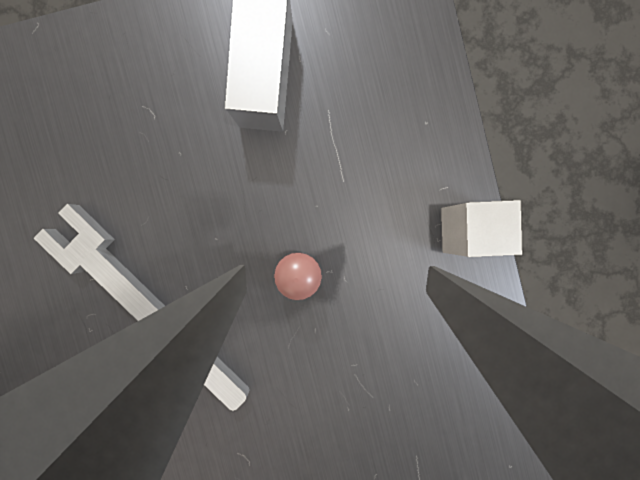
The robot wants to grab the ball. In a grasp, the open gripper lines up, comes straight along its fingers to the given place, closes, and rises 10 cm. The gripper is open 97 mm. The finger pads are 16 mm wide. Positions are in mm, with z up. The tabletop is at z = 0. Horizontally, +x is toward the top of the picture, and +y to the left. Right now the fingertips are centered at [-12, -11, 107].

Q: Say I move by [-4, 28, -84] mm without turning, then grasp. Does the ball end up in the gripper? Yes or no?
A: Yes

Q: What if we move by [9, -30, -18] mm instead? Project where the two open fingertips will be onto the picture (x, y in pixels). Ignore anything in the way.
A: [303, 257] and [463, 258]

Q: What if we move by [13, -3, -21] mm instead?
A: [261, 250] and [418, 251]

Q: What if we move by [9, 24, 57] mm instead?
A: [121, 281] and [427, 282]

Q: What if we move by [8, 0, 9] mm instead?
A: [240, 264] and [434, 264]
